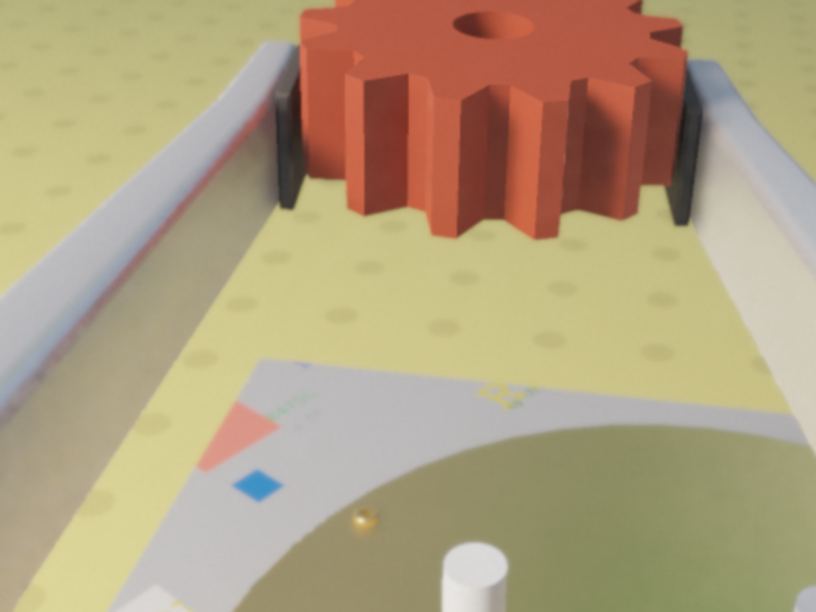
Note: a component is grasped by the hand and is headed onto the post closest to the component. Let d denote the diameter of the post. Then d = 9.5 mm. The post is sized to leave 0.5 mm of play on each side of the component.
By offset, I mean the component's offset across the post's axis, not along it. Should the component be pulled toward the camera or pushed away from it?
pulled

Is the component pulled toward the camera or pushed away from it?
pushed

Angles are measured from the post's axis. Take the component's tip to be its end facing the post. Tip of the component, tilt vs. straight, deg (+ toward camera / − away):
-3°

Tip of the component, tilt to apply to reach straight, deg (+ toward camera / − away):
3°

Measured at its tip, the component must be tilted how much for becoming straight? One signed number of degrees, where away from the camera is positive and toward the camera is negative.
-3°
